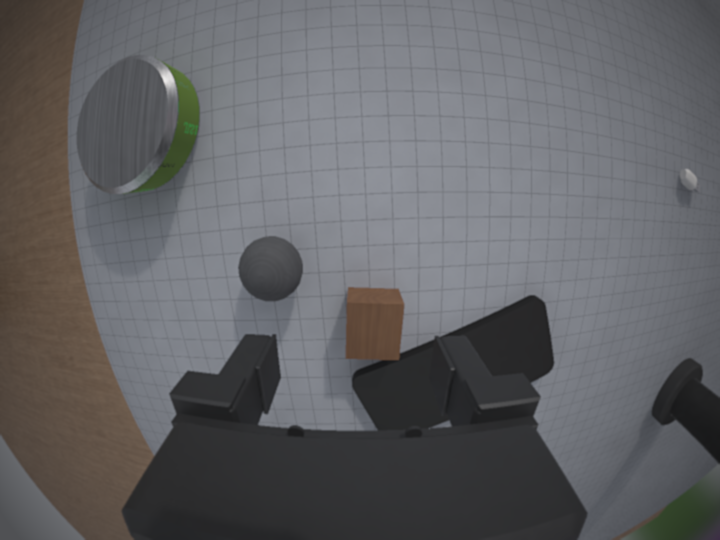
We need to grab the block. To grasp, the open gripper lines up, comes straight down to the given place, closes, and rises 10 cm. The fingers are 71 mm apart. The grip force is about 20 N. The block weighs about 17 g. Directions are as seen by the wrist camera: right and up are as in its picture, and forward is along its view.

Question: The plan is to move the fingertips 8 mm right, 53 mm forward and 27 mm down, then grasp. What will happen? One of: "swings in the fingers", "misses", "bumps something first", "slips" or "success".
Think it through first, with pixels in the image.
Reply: Open fingertips: (314, 375) and (424, 374)
Their height above the table: 15 mm
Way in: clear.
Between the pads: nothing. They close 7 mm to the side of it.
Answer: misses
